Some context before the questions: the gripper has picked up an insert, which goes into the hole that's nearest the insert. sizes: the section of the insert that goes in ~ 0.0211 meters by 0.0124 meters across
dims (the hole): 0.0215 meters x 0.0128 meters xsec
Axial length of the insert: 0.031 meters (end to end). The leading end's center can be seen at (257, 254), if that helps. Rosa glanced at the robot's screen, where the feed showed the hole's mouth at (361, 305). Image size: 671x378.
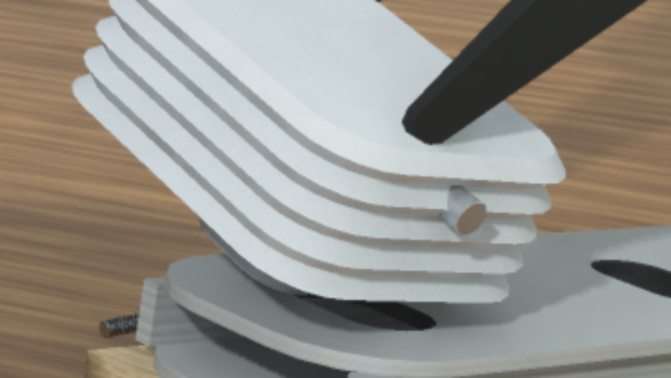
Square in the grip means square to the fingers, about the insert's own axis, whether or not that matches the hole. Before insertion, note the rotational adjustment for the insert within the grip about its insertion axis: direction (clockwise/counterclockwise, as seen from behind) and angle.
Clockwise, 3°

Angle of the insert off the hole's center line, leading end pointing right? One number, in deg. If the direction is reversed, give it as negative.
-15

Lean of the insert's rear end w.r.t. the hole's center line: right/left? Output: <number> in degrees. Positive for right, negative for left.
15

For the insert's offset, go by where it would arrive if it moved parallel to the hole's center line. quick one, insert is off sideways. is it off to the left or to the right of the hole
to the left

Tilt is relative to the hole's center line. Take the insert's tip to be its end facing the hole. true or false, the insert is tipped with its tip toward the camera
false

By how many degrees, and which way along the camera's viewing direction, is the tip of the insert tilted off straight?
9° away from the camera

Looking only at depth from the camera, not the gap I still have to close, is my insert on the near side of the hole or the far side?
It's on the far side.

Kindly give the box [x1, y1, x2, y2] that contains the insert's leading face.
[199, 215, 316, 294]

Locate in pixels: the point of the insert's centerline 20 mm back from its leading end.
(315, 125)

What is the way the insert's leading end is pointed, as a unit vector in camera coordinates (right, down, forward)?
[-0.37, 0.87, 0.33]

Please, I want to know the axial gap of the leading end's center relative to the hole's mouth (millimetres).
3.4

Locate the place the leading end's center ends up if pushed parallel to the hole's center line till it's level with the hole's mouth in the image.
(254, 279)
